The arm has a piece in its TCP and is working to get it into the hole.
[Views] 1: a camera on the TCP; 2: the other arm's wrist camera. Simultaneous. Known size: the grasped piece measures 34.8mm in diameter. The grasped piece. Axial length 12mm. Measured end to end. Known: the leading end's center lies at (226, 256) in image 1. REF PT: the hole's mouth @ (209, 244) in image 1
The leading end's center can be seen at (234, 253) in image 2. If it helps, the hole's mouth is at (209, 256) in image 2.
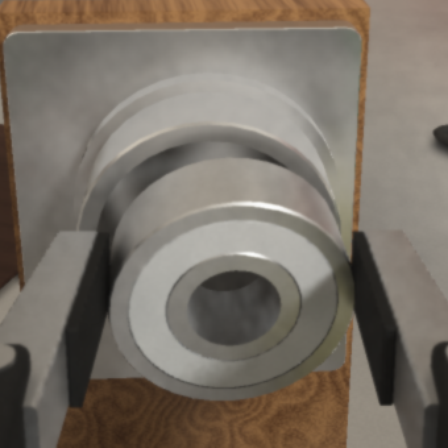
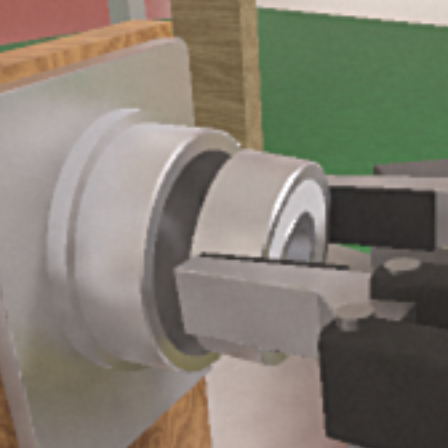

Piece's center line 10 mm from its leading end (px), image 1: (233, 301)
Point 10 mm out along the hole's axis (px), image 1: (211, 282)
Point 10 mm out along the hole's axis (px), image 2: (261, 264)
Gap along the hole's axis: 4 mm
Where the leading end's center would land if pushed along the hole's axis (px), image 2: (216, 251)
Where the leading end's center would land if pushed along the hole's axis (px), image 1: (225, 244)
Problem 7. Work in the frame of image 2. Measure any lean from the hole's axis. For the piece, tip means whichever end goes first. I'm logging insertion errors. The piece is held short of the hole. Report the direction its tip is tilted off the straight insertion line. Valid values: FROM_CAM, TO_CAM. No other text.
TO_CAM
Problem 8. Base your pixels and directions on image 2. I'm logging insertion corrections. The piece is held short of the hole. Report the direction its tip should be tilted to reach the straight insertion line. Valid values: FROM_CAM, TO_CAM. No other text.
FROM_CAM
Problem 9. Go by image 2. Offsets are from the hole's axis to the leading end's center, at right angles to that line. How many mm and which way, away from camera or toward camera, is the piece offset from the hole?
2 mm away from the camera.
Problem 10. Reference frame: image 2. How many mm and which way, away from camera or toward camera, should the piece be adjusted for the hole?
2 mm toward the camera.
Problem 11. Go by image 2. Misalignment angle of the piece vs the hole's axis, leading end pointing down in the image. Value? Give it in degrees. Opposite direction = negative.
-4
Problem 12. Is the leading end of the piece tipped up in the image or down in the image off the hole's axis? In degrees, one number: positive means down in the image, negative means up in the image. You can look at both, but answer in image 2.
-4
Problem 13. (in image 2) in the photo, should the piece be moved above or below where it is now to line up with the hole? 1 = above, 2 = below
2
